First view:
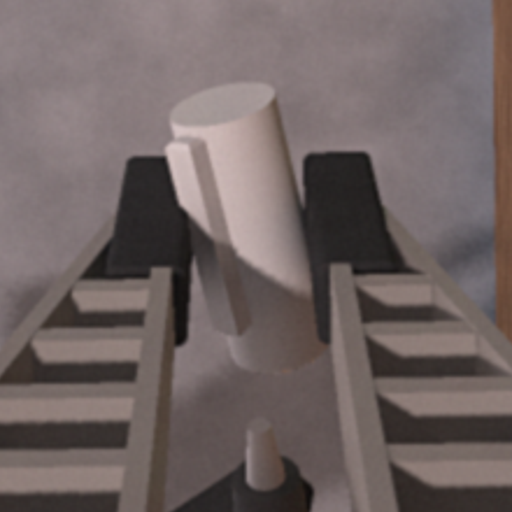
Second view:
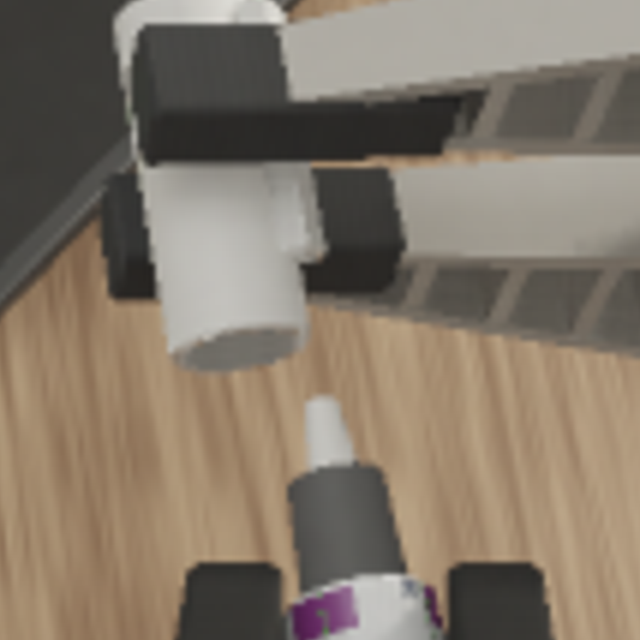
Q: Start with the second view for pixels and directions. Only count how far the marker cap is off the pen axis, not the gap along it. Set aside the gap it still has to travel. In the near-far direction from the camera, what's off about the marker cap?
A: It's too far from the camera.
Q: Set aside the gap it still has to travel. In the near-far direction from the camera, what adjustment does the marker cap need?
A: Move it nearer the camera.
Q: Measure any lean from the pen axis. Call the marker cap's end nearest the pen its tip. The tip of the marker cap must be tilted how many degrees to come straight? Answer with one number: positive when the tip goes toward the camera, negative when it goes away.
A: +7°
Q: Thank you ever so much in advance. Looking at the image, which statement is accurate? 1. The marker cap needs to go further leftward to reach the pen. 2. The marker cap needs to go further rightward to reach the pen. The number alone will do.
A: 2
